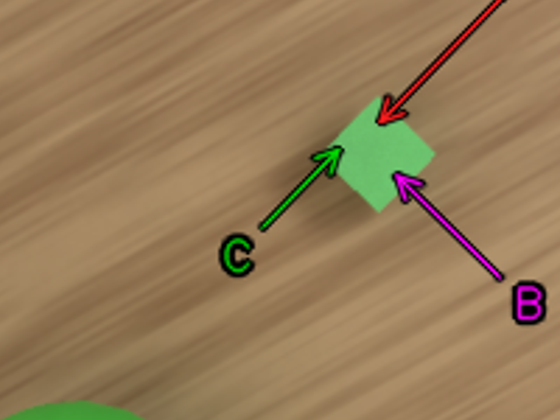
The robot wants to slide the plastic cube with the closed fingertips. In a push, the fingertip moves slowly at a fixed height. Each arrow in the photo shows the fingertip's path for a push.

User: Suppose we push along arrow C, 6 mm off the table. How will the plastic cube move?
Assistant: It slides, and turns clockwise by about 30° (seen from above).
